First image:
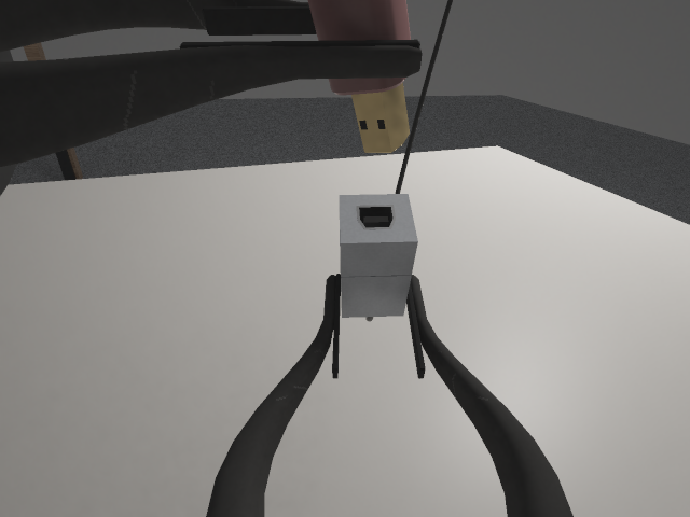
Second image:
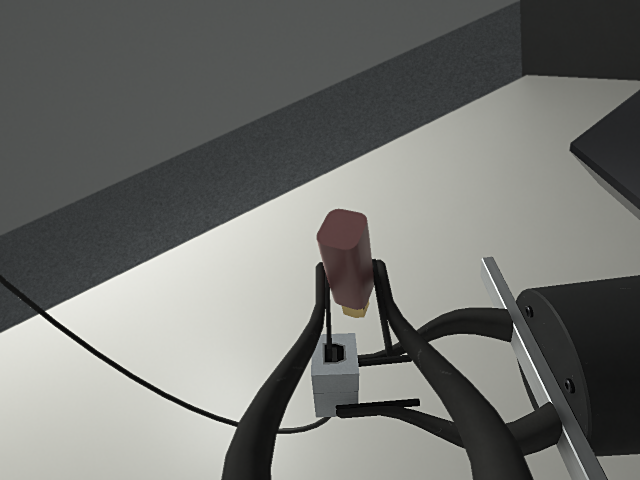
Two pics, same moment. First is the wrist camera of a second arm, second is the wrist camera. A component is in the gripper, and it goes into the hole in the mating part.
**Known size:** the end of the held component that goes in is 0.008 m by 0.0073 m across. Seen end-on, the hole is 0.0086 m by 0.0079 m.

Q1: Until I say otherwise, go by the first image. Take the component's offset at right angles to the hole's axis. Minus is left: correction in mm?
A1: -0.6 mm

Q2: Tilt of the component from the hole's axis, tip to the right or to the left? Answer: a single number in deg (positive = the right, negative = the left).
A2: 14

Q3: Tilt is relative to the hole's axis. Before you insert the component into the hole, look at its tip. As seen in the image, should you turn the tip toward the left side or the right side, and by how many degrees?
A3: The left side, 14 degrees

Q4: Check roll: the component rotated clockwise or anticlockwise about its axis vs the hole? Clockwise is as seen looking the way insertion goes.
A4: Clockwise

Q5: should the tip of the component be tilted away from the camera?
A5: yes

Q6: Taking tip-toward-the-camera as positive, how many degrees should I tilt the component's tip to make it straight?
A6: -5 degrees

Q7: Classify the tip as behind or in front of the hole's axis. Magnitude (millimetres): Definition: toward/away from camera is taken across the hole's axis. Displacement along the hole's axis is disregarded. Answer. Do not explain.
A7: 8.8 mm in front

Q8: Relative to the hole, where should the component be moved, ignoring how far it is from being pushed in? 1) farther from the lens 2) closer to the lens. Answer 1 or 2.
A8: 1
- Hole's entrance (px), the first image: (376, 217)
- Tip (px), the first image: (384, 143)
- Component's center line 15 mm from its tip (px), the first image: (369, 62)
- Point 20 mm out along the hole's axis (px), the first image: (381, 150)
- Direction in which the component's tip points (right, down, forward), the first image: [0.23, 0.72, 0.65]
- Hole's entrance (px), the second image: (334, 353)
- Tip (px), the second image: (357, 308)
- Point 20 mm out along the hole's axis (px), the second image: (333, 320)
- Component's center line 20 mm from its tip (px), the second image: (351, 278)
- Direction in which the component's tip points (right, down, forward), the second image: [0.16, 0.61, 0.78]
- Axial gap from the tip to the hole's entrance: 27.3 mm
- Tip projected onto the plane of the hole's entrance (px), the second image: (356, 353)
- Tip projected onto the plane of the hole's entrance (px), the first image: (376, 241)

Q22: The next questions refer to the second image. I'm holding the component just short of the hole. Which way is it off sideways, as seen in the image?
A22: Right.
